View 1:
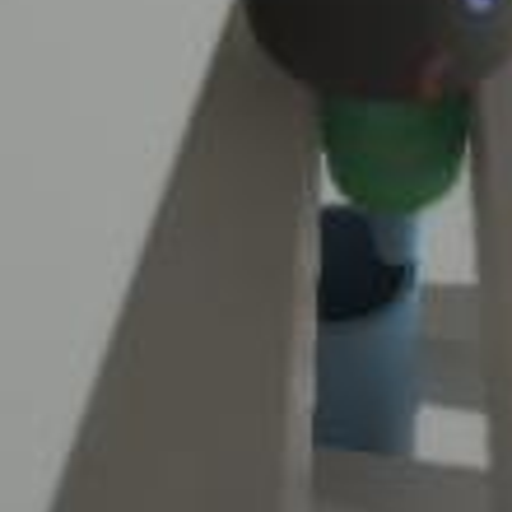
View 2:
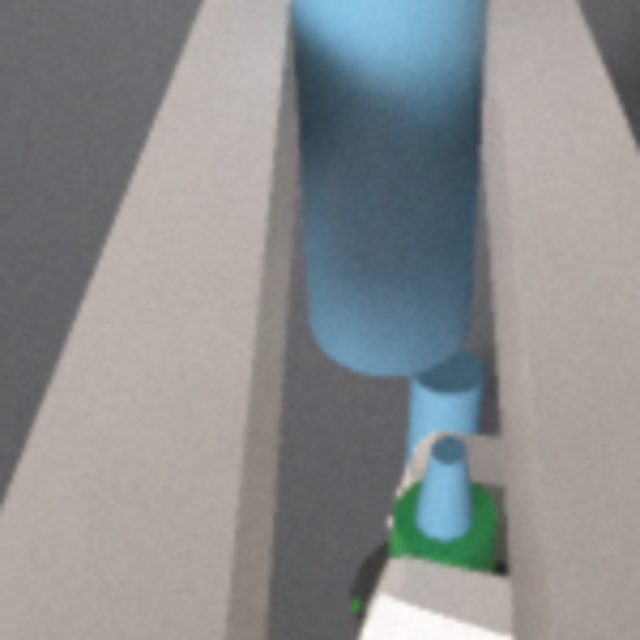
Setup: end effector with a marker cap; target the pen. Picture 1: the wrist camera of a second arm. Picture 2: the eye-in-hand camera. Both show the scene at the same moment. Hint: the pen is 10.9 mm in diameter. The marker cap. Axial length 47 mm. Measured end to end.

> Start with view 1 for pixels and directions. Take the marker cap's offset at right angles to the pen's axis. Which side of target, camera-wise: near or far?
Far.
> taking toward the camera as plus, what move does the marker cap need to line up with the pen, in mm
+6 mm
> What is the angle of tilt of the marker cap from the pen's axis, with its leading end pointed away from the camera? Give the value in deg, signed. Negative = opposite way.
0
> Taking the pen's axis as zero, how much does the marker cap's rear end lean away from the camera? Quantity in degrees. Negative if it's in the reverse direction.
0
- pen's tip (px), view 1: (396, 247)
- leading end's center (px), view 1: (337, 265)
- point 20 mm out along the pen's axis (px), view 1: (398, 374)
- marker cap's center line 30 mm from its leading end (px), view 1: (349, 426)
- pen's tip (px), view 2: (448, 450)
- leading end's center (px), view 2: (390, 316)
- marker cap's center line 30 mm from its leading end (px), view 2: (389, 44)
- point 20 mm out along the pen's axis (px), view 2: (456, 306)
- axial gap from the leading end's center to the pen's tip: 12 mm
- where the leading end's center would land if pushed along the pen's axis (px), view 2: (390, 397)
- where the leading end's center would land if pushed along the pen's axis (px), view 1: (331, 183)
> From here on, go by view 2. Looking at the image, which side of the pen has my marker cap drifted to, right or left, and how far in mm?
Left, 5 mm
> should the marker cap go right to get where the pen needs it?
yes
